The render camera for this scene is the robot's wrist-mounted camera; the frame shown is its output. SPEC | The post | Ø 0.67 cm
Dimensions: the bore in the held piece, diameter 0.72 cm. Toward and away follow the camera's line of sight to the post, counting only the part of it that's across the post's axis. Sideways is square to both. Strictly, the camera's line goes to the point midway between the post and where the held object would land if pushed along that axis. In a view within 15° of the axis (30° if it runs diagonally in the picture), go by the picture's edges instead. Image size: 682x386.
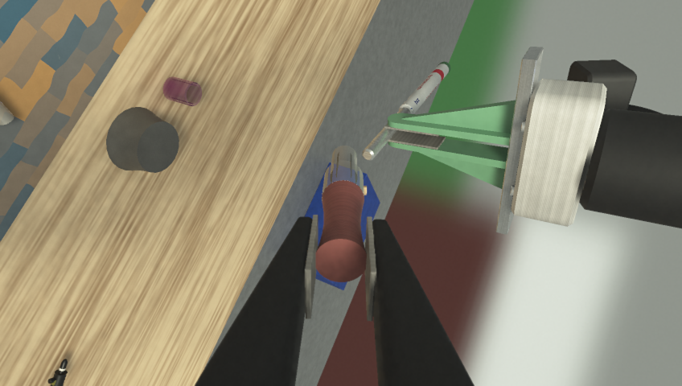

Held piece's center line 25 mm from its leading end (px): (343, 179)
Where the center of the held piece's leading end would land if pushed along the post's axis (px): (352, 148)
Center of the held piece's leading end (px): (344, 156)
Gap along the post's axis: 9 mm
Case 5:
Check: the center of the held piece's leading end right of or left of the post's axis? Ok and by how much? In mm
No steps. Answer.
8 mm left
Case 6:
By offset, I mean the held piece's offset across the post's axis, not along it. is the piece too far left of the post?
yes
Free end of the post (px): (367, 155)
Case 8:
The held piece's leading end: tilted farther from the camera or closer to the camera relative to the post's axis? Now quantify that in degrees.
21 deg farther
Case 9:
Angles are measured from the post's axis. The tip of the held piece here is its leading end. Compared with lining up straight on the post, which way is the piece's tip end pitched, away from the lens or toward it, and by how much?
Away from the lens, 21°
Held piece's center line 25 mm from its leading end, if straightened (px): (320, 182)
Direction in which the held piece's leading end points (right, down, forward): [0.02, -0.47, 0.88]
